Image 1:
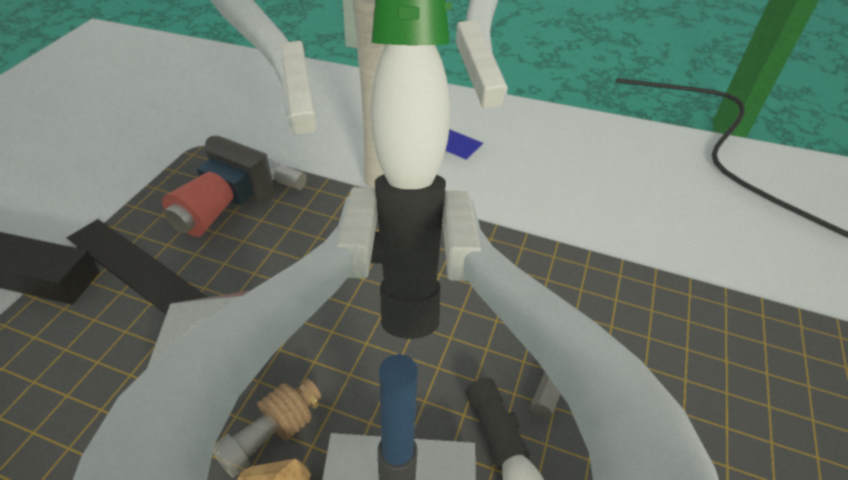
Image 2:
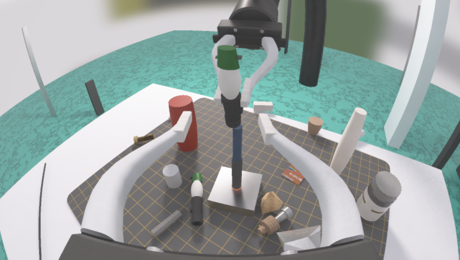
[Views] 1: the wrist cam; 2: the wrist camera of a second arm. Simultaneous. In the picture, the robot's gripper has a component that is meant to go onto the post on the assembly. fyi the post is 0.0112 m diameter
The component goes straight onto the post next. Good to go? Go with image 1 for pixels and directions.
No. Swing the component's tail end 20.2 deg toward the camera, pivoting on its leading end. Move the component 3.0 mm left and 8.3 mm toward the camera. Then push it straight on.
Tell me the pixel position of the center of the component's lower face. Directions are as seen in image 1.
[410, 322]
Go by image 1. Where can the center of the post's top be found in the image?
[398, 370]
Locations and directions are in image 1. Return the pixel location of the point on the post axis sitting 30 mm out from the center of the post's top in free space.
[399, 306]
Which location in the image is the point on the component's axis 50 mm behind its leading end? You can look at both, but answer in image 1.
[410, 151]
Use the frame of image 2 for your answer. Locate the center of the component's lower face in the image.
[233, 121]
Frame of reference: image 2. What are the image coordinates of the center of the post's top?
[237, 126]
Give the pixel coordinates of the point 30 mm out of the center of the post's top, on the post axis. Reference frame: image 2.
[237, 103]
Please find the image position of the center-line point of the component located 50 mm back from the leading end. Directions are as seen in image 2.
[230, 88]
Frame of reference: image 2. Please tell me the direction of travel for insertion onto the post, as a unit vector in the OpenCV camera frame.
[0.01, 0.79, 0.61]
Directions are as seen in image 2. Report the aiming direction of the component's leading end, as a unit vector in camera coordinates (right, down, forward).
[0.06, 0.53, 0.85]
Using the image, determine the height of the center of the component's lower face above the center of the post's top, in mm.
12.0 mm
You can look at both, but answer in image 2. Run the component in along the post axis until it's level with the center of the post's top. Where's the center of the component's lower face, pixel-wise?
[233, 130]
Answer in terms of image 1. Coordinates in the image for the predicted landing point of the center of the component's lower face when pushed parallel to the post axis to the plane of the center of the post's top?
[409, 346]
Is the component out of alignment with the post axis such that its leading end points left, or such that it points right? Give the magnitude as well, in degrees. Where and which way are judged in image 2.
Right, 2.5 deg
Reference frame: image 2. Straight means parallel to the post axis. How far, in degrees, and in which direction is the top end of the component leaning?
2.5° to the left
